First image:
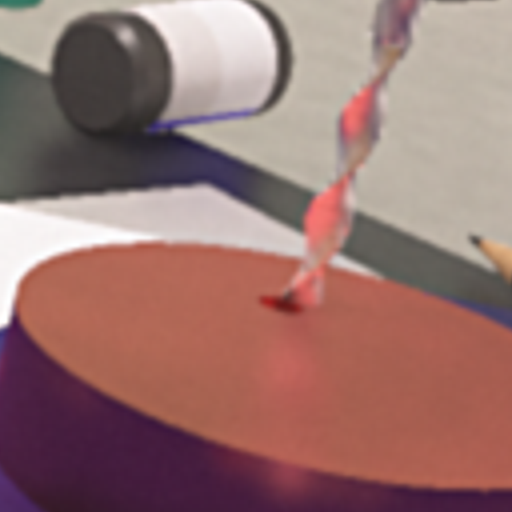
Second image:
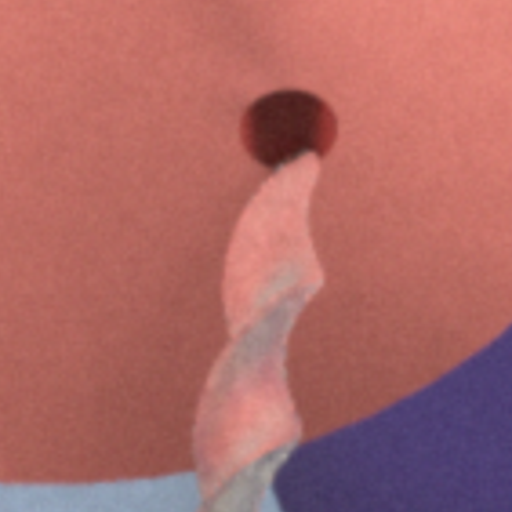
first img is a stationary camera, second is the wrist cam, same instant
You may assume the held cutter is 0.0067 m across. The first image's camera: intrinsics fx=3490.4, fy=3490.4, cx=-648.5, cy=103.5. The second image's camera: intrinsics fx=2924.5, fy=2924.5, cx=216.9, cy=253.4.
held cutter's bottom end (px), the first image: (301, 299)
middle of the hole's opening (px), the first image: (280, 304)
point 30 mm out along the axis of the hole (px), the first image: (326, 120)
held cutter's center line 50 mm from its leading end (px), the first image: (400, 8)
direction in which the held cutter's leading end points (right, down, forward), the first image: [-0.17, 0.88, 0.45]
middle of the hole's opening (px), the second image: (288, 129)
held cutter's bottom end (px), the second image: (289, 186)
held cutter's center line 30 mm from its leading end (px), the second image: (243, 456)
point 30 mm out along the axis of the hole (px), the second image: (308, 417)
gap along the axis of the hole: 0 mm
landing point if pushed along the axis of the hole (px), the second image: (289, 183)
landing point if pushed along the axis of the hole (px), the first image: (301, 301)

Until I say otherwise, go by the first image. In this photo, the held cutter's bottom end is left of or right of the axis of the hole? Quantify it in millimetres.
right, 3 mm

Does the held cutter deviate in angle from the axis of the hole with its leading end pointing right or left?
left

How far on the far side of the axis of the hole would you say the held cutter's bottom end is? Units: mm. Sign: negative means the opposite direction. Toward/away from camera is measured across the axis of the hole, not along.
4

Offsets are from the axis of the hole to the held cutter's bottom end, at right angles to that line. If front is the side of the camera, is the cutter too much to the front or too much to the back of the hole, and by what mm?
Too much to the back, 4 mm.

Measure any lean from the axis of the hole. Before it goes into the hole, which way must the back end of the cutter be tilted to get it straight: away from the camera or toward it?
The back end must be tilted 7° away from the camera.
